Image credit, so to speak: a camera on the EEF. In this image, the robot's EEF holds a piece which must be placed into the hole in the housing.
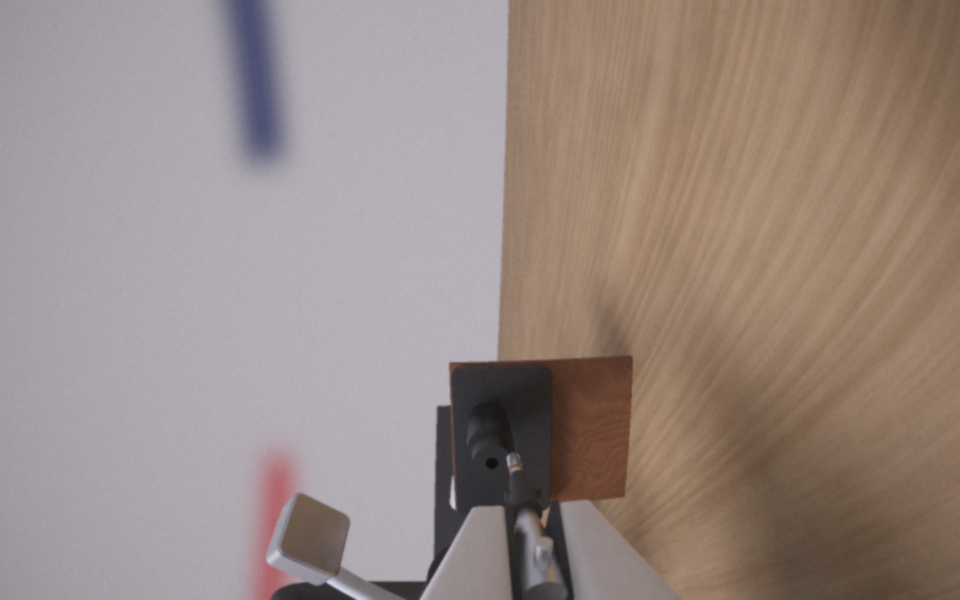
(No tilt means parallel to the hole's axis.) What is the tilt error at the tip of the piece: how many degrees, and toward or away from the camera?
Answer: 4° toward the camera
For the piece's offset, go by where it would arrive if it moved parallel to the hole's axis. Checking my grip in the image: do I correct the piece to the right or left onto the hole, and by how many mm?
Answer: Left, 6.7 mm
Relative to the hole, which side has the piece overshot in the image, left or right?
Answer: Right
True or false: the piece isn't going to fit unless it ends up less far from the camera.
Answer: False
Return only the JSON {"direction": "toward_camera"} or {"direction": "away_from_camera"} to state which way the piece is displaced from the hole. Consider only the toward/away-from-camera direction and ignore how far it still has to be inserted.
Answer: {"direction": "toward_camera"}
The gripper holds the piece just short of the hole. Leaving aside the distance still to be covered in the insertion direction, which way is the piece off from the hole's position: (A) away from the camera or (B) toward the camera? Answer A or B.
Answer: B
